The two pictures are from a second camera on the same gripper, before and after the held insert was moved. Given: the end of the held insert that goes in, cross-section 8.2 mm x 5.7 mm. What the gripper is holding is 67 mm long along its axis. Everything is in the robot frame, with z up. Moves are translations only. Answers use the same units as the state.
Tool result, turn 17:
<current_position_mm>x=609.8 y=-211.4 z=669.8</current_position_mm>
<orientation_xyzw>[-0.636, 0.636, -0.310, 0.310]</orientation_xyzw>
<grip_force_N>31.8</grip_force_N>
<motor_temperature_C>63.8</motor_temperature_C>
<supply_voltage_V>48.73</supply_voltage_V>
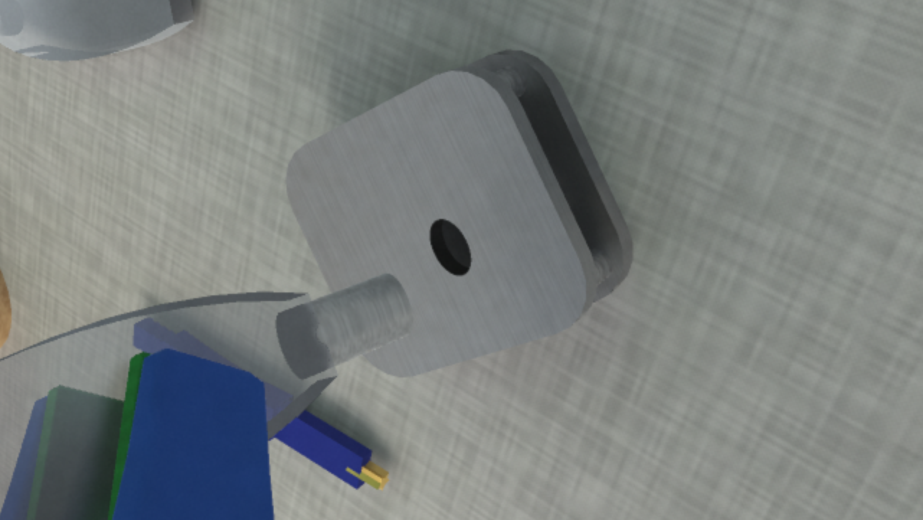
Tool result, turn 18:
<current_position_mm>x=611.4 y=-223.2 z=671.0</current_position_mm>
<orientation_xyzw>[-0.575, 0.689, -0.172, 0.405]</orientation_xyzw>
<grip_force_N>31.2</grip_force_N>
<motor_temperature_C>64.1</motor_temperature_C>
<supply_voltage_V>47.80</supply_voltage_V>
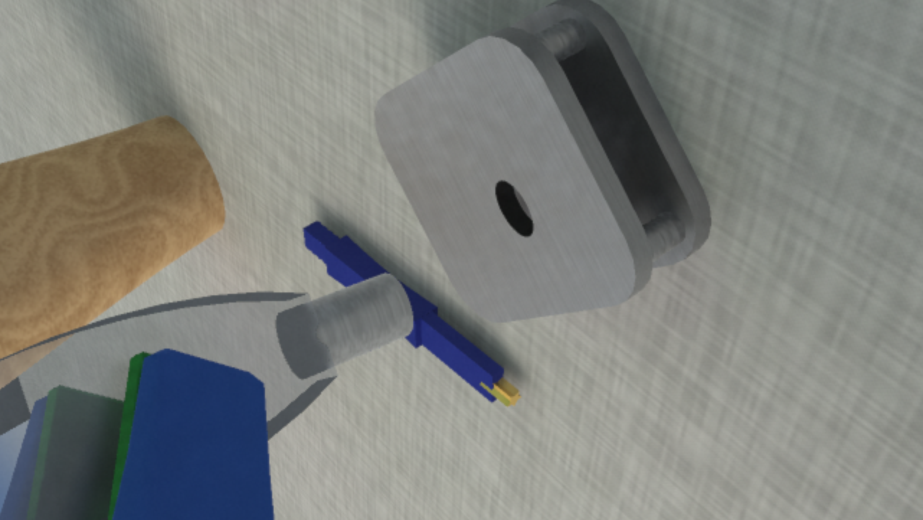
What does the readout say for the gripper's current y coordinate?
-223.2 mm
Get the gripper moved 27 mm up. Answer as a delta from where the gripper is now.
x=0.0 y=0.0 z=27.0
